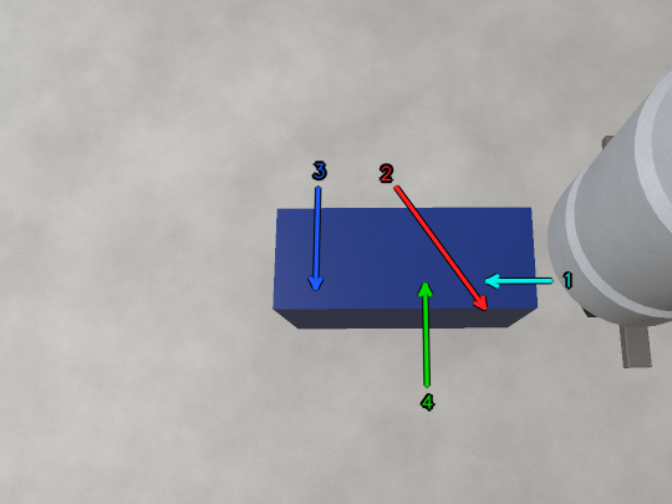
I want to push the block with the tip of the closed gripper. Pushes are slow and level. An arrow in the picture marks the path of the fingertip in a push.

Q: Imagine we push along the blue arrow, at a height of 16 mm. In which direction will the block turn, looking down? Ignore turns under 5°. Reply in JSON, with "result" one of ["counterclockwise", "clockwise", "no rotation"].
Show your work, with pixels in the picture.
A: The push goes from [318, 188] to [315, 288].
In the picture, it goes mostly down.
The center of mass is at [403, 274]. Projected to the push's height, it's at [402, 281].
The push's line passes left of the center of mass.
Pushing down, left of the center of mass, turns it counterclockwise.
Answer: {"result": "counterclockwise"}
